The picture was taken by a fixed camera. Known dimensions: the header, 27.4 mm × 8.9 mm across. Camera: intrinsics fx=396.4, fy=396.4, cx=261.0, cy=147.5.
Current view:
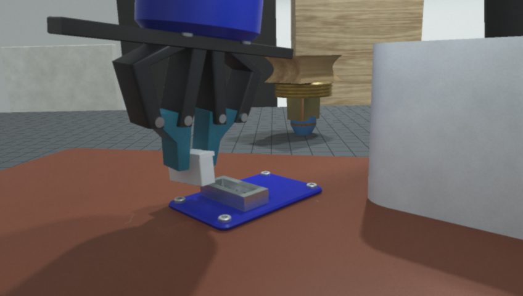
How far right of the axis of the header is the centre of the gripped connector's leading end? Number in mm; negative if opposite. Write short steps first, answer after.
Bottom at x=191, y=181, header at x=233, y=185
Gap along the axis ≈ 3.2 mm
Pushed straight in, it lands at x=192, y=187
Its miss has a component of 40.7 px left
Scale that way ≈ 1.98 px/mm
Offset = 40.7 / 1.98 = 20.6 mm
=> -20.6

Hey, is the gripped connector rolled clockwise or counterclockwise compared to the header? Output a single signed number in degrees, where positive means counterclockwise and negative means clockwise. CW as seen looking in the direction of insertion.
3

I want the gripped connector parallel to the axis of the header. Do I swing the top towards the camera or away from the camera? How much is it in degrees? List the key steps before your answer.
Bottom at x=191, y=181
10 mm back along its center line: x=189, y=162
If it were straight, that would be at x=190, y=162
The difference has a component of 0.3 px away from the camera
At about 0.51 px/mm, that's 0.3 / 0.51 = 0.6 mm
Its top leans asin(0.6 / 10) = 3° that way, so its bottom points towards the camera
=> Towards, 3°
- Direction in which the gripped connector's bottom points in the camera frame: [0.08, 0.98, 0.16]
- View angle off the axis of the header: 72°
